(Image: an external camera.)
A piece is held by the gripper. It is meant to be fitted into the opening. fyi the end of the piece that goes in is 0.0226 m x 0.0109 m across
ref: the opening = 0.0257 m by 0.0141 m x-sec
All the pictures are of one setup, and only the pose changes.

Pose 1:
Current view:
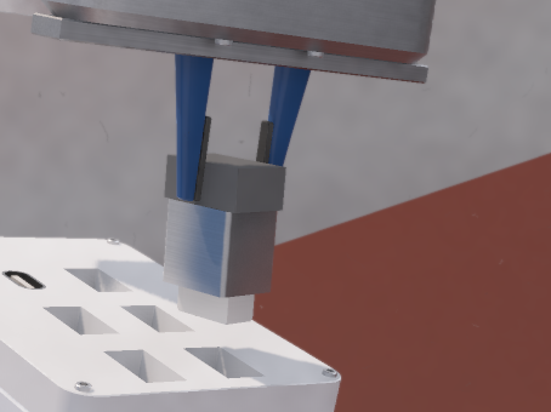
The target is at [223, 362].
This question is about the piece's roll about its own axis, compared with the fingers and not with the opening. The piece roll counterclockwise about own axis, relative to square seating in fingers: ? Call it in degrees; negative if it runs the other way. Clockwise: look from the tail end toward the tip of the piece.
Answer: 9
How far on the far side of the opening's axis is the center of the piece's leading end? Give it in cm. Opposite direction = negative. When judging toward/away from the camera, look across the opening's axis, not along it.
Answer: 0.71
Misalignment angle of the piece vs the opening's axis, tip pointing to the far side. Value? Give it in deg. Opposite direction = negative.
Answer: -4
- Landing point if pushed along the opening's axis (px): [207, 351]
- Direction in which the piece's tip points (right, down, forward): [-0.09, 0.99, 0.14]

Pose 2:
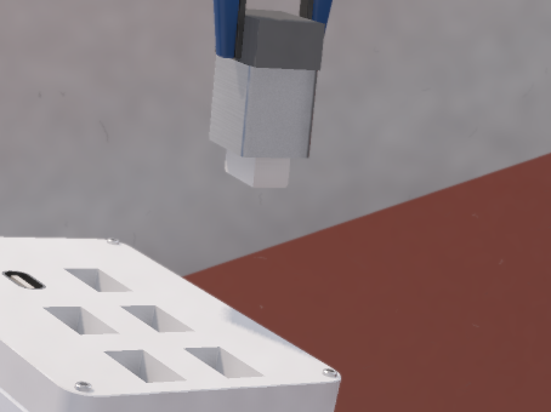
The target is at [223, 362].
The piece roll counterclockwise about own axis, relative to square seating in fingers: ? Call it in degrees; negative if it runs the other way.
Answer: -11
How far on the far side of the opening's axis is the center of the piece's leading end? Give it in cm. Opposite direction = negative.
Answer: -0.57
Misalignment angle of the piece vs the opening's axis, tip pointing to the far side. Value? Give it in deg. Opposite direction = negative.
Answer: 0
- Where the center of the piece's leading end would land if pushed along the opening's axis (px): [218, 367]
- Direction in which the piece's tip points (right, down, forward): [-0.11, 0.97, 0.21]

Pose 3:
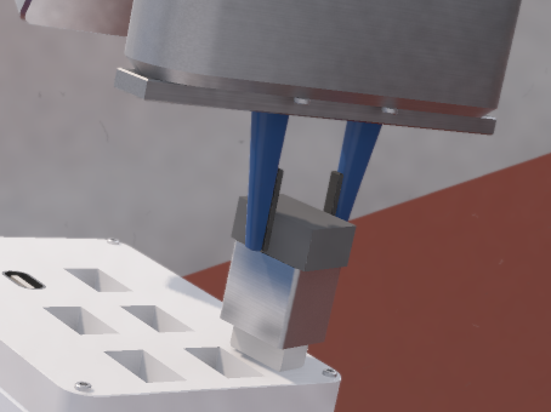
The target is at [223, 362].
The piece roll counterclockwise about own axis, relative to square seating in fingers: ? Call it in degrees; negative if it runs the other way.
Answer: 11
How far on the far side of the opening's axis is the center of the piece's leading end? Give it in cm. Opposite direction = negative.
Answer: 1.12
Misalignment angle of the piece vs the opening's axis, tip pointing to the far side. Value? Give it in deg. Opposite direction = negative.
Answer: 2
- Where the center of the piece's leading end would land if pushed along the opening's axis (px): [265, 358]
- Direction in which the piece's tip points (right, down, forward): [-0.22, 0.95, 0.24]

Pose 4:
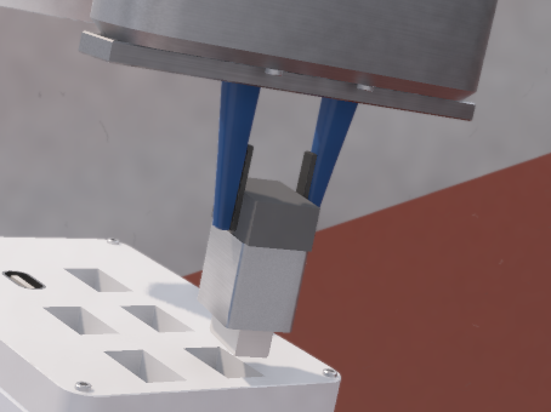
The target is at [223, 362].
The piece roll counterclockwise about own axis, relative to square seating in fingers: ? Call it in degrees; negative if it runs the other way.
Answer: -13
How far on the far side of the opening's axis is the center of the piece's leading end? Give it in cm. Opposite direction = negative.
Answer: -0.43
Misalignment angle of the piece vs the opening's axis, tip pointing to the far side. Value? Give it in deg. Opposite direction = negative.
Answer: 0
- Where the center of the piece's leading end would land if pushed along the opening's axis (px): [233, 368]
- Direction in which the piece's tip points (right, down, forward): [-0.21, 0.96, 0.20]

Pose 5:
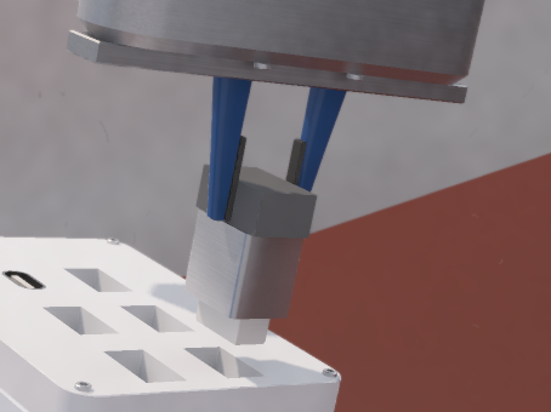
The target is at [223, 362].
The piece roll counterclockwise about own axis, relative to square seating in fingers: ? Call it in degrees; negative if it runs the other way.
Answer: 0
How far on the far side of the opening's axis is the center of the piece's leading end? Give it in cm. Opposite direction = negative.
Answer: 0.00
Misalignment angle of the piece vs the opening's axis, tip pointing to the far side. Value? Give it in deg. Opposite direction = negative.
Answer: 0
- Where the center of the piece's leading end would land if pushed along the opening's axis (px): [223, 362]
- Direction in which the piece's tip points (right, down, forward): [-0.21, 0.96, 0.20]

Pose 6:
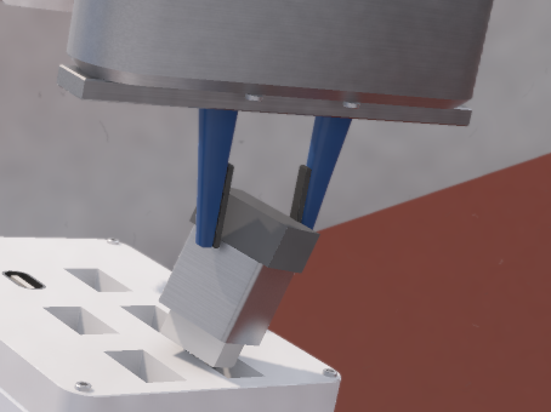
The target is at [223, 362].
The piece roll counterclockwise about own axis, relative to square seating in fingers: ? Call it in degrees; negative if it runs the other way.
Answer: 22
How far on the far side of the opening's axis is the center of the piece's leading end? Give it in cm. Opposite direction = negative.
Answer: -0.30
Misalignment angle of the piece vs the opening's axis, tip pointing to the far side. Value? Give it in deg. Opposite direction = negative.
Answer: -5
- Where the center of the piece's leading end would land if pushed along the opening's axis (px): [194, 359]
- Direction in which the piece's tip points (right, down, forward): [-0.44, 0.90, 0.09]

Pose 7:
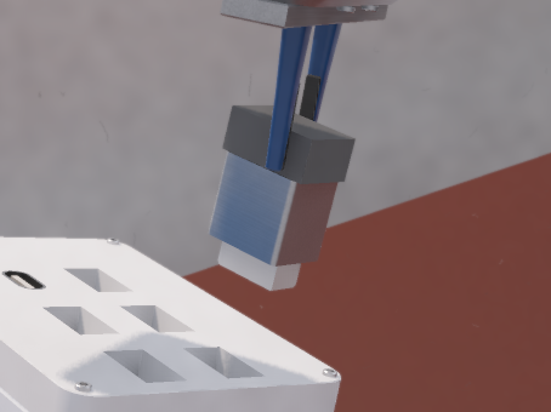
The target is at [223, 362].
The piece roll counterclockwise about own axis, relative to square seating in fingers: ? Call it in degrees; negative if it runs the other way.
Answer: -26
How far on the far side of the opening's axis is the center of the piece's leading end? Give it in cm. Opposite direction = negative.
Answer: -0.47
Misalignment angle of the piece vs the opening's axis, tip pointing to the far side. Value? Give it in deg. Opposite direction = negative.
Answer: 3
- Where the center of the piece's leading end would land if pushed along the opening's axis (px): [236, 369]
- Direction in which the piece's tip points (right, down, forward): [-0.25, 0.94, 0.25]

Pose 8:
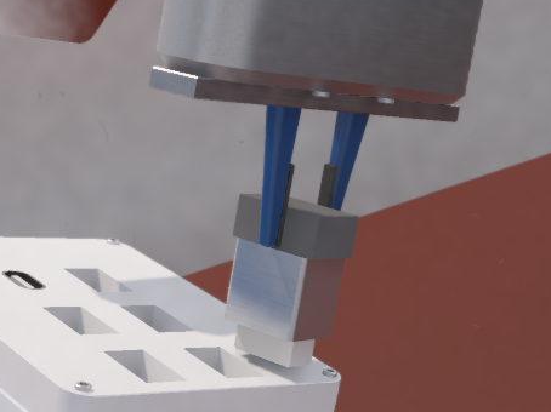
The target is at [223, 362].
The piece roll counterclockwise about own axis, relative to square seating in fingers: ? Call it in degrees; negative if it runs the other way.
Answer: 0
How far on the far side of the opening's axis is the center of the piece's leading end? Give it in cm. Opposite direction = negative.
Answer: 0.75
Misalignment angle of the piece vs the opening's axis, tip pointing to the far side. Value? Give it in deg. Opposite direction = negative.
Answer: -4
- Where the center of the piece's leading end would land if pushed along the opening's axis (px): [270, 363]
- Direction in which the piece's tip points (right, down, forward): [-0.18, 0.97, 0.13]
